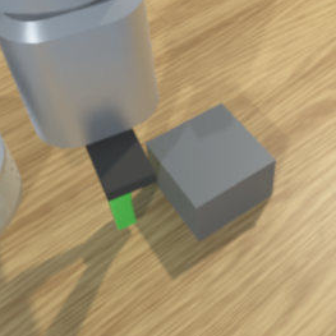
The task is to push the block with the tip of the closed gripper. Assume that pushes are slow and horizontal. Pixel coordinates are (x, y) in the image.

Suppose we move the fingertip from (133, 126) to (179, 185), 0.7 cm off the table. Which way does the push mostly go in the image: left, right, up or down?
down

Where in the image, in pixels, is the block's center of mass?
(210, 169)

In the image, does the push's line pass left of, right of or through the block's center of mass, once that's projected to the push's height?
Left of it

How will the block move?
It slides, and turns counterclockwise by about 30° (seen from above).
